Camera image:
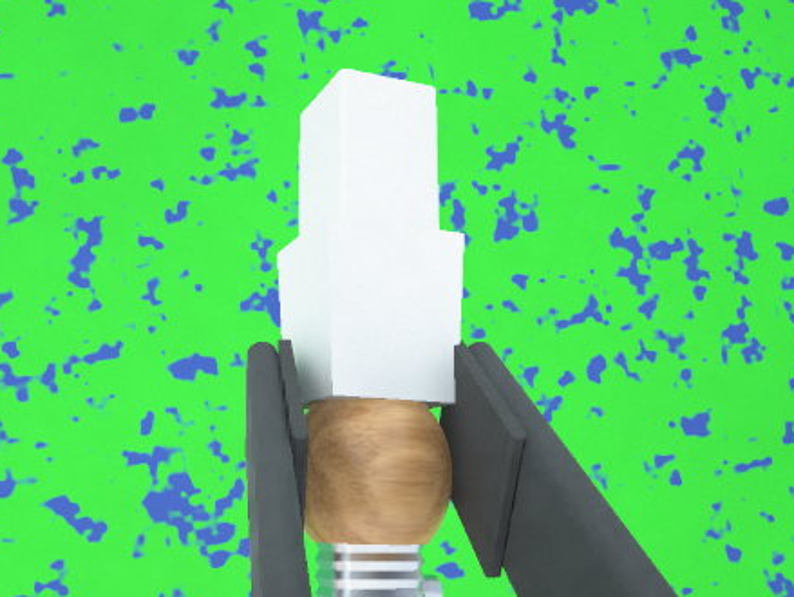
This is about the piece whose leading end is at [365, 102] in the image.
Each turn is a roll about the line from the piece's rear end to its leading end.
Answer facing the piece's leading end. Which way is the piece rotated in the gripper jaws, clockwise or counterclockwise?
counterclockwise
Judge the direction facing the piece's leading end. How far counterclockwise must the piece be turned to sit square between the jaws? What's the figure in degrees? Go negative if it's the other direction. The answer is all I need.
-18.1
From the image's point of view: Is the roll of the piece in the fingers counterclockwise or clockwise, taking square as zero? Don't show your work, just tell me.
clockwise
